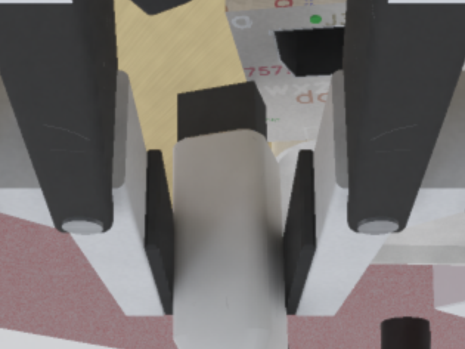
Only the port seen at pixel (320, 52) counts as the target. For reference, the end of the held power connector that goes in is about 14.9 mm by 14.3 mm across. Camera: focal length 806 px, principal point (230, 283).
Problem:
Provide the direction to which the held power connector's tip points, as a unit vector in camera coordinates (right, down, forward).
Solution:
[-0.02, -0.95, 0.30]
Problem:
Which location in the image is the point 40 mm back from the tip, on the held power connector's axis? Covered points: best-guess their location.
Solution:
(231, 315)
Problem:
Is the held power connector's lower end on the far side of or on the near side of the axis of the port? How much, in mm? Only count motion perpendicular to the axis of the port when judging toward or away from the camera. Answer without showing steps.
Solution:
far side, 4.6 mm
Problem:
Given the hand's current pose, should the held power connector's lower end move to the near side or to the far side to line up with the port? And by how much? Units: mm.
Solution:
near side, 4.6 mm
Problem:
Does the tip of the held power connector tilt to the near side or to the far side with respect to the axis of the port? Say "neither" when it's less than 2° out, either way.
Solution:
neither
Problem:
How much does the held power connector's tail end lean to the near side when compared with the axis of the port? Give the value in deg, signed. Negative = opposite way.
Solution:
1
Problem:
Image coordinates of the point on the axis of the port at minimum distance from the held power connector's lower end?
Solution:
(320, 95)
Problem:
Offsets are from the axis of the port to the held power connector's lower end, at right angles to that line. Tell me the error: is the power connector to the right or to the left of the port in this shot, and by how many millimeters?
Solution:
To the left, 16.9 millimeters
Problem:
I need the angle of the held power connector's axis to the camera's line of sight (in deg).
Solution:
60°
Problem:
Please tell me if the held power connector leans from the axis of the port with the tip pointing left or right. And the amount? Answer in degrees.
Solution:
left, 4°
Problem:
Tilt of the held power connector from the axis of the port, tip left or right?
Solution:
left
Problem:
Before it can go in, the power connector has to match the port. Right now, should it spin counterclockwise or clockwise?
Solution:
clockwise
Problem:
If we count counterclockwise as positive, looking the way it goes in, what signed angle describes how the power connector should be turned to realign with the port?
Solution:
-5°
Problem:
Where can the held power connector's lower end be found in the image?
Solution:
(226, 106)
